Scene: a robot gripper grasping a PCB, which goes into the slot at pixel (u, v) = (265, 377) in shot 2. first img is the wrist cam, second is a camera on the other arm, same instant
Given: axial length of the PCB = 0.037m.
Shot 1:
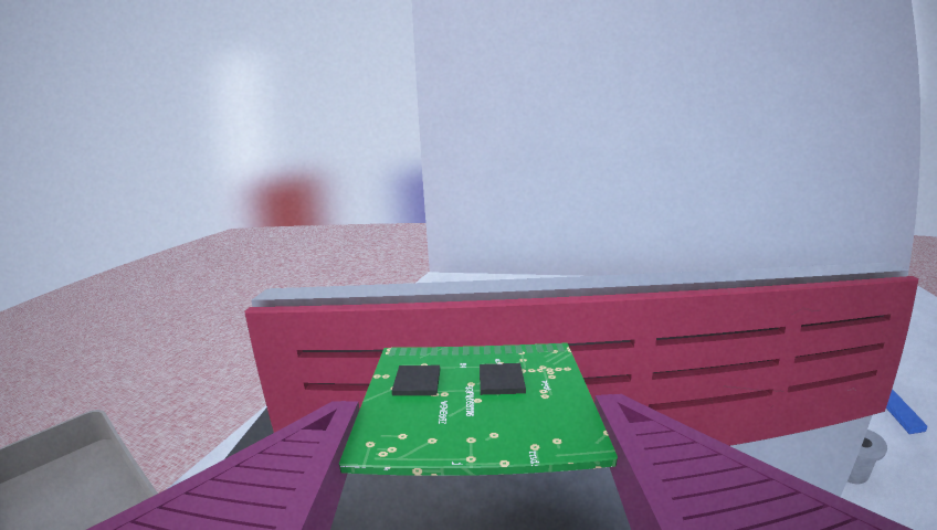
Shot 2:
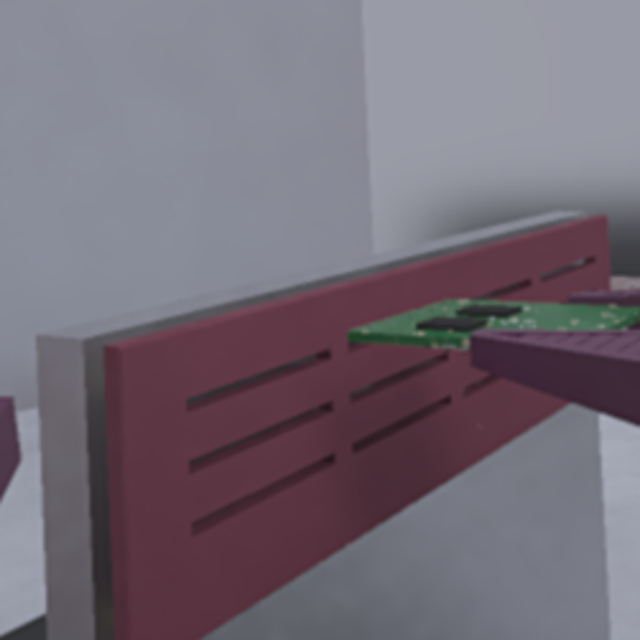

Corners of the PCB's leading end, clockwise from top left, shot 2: (346, 330), (448, 299), (448, 308), (346, 341)
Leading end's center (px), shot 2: (401, 318)
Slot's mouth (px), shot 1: (370, 353)
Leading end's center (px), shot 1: (475, 349)
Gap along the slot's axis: 10.6 mm
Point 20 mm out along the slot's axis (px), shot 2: (373, 389)
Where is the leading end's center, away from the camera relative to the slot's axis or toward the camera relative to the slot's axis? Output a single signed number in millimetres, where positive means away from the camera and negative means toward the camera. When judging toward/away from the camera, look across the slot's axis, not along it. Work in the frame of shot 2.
22.3
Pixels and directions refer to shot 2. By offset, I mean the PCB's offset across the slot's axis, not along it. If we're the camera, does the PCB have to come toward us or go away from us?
toward us
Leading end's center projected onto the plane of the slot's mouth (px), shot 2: (349, 315)
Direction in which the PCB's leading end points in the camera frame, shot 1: [0.02, -0.27, 0.96]
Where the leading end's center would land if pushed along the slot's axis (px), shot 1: (477, 328)
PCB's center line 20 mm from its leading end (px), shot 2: (510, 324)
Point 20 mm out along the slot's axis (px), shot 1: (346, 398)
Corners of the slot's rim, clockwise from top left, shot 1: (296, 349), (449, 348), (450, 356), (298, 357)
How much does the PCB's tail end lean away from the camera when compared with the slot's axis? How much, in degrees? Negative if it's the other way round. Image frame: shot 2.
2
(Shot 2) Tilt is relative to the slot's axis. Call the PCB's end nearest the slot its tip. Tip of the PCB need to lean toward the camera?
No
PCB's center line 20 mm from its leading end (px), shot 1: (477, 403)
